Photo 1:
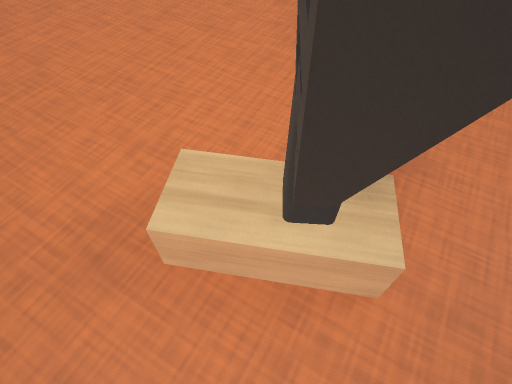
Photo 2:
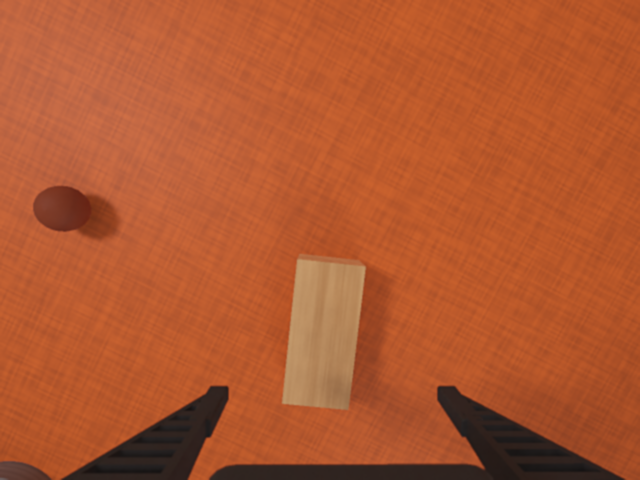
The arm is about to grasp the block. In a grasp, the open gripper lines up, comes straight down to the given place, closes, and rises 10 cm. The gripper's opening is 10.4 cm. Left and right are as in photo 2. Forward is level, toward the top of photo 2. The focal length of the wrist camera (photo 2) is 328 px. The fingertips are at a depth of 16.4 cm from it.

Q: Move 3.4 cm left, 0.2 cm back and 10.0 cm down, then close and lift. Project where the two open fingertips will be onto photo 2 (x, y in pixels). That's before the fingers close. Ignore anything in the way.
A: (218, 328) and (348, 328)

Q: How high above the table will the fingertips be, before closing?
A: 0.9 cm

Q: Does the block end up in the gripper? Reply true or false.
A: false

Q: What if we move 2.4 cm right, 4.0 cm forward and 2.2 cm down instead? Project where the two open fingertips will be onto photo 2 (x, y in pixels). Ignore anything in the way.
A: (281, 302) and (466, 303)

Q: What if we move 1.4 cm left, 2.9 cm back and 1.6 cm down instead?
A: (211, 429) and (399, 429)

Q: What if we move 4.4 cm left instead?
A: (139, 393) and (348, 393)

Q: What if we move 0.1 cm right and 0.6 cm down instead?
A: (234, 387) and (435, 387)

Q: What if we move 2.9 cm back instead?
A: (230, 447) and (435, 447)

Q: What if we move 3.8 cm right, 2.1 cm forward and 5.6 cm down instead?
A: (308, 316) and (462, 317)

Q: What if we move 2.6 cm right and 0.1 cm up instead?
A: (281, 393) and (489, 393)

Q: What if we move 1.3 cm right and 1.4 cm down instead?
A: (259, 378) and (450, 379)
